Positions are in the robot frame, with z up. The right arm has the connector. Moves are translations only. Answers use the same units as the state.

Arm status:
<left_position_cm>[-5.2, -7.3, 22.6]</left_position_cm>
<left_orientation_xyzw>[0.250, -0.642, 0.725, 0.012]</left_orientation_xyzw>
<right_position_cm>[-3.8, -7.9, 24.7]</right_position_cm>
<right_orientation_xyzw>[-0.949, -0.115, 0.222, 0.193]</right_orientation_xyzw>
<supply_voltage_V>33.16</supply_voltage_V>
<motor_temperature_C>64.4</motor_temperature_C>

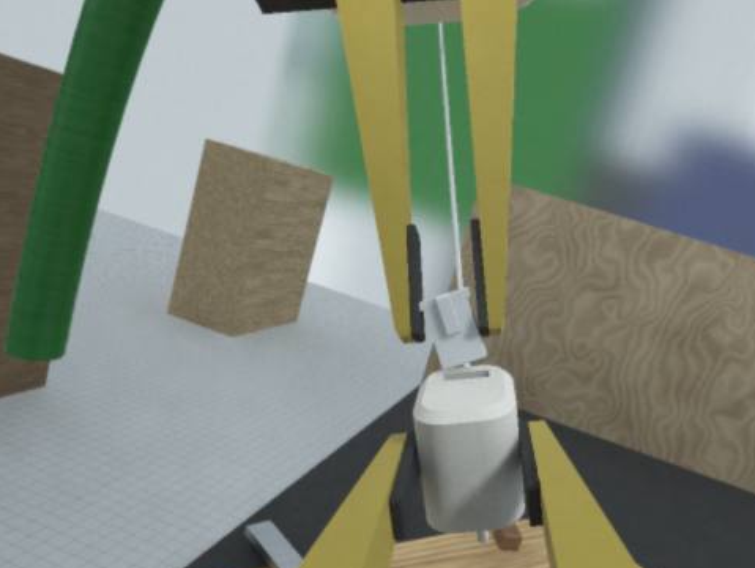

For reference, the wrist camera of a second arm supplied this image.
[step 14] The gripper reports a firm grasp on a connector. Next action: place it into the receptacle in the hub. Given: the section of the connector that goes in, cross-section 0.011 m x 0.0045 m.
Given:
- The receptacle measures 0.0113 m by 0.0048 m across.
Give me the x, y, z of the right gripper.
[-3.8, -7.9, 24.7]
